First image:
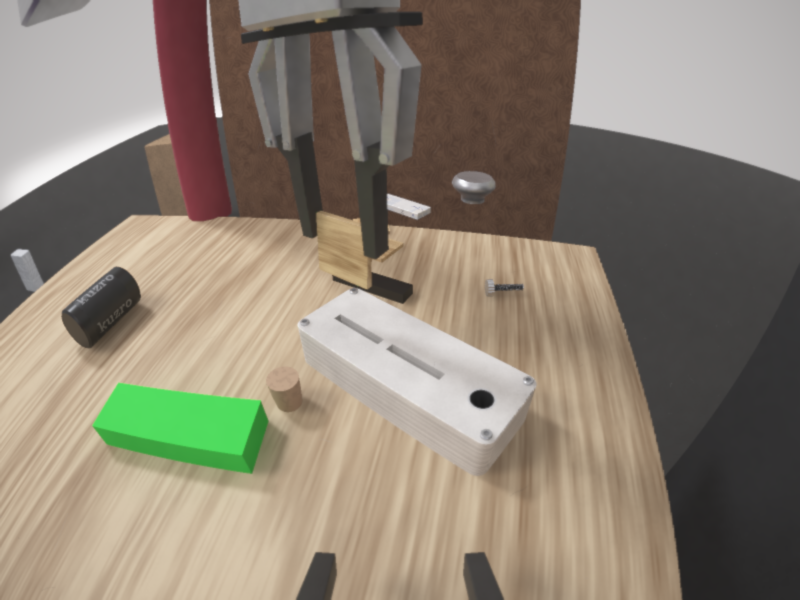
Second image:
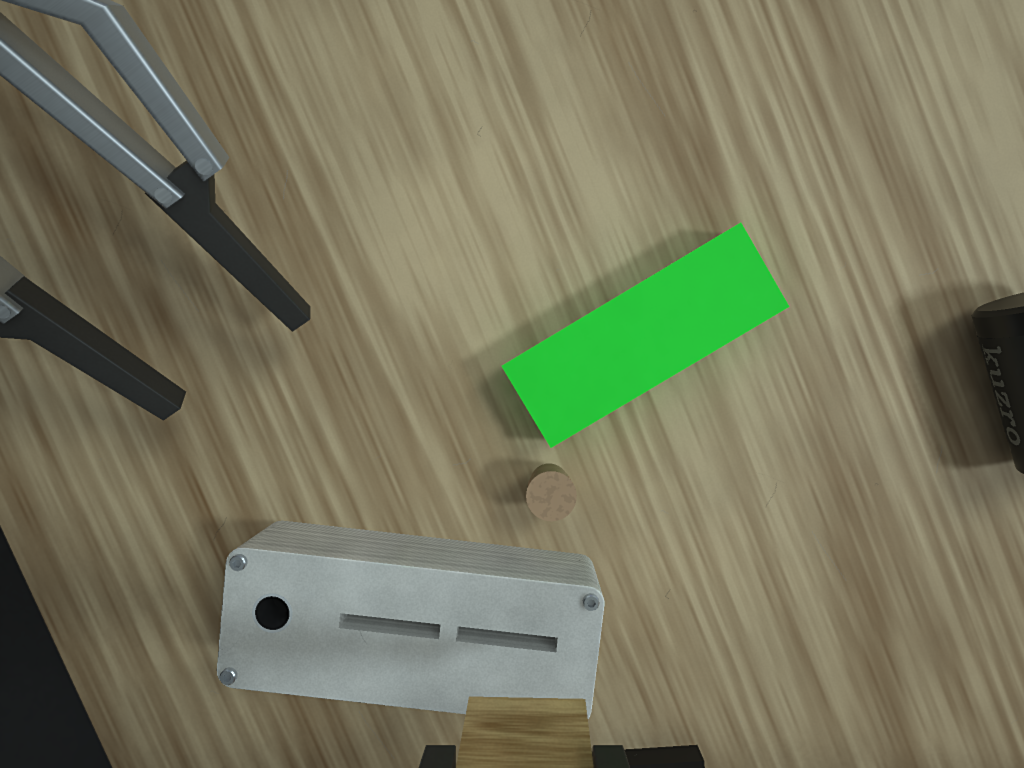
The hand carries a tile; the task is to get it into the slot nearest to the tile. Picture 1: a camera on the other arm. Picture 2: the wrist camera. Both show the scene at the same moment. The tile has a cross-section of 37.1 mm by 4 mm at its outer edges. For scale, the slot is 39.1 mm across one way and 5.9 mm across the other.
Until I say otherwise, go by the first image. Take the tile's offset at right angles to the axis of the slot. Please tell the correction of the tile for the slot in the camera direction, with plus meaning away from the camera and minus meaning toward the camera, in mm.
-6 mm
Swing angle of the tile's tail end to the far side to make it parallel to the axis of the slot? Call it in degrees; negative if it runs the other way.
-2
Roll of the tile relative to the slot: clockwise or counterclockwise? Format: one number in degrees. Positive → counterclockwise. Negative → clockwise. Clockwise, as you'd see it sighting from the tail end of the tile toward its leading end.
+6
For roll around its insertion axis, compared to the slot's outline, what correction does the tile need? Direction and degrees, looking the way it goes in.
Clockwise 6°
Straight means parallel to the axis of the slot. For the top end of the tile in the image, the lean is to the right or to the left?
right
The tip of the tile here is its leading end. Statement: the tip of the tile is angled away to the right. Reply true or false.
false
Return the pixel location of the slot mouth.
(358, 328)
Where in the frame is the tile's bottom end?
(344, 277)
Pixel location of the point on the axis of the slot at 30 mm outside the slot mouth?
(354, 289)
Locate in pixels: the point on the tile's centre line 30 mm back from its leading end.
(343, 231)
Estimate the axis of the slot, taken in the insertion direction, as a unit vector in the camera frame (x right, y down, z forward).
[0.01, 0.80, 0.59]
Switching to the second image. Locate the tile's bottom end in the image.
(526, 702)
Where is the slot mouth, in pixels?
(506, 639)
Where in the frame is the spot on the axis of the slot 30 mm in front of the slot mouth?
(503, 690)
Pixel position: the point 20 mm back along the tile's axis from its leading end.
(525, 755)
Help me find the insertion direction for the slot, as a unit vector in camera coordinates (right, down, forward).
[0.01, -0.05, 1.00]
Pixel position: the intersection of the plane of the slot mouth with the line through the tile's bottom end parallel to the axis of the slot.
(527, 641)
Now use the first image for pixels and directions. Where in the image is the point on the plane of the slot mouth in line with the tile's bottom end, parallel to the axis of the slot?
(349, 323)
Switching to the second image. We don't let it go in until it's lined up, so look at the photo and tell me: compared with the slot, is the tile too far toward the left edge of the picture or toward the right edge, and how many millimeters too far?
Toward the right edge, 8 mm
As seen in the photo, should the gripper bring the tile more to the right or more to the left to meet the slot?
It should bring it more to the left.
